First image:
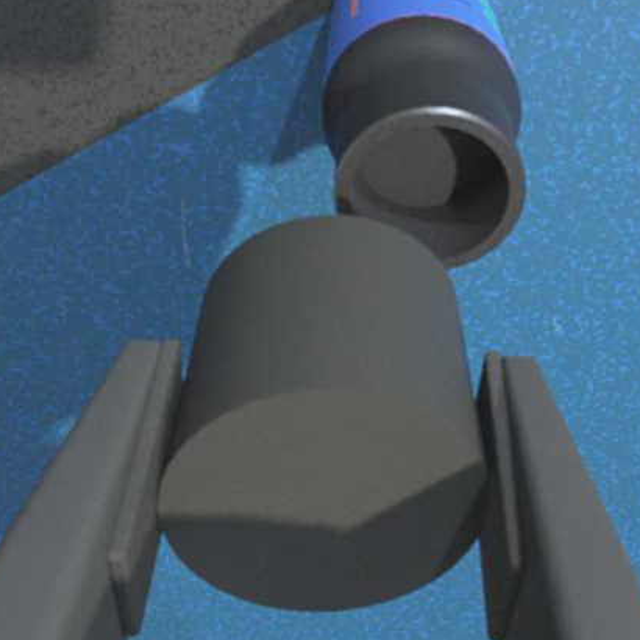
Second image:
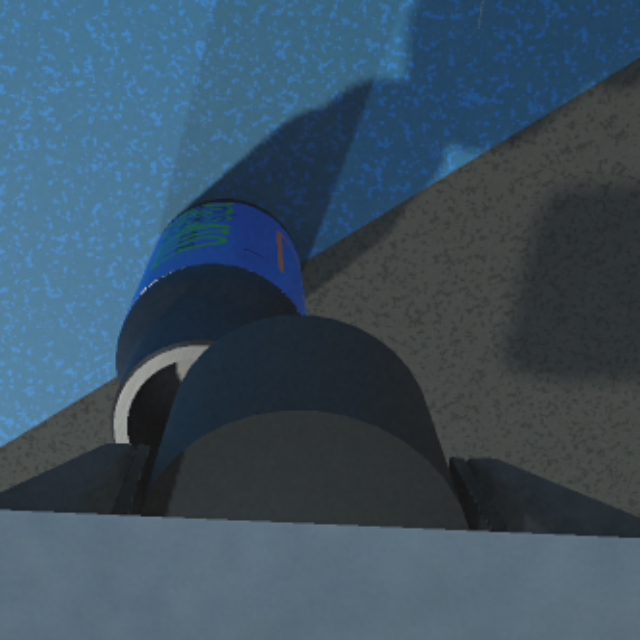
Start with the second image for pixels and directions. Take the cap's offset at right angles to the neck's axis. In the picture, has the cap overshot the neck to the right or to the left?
It has overshot to the right.
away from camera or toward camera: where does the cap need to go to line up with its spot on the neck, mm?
away from camera, 9 mm
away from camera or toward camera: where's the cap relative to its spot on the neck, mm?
toward camera, 9 mm
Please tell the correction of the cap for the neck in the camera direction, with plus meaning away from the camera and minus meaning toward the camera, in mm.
+9 mm
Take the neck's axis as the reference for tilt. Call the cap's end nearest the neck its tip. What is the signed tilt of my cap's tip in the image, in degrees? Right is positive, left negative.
2°
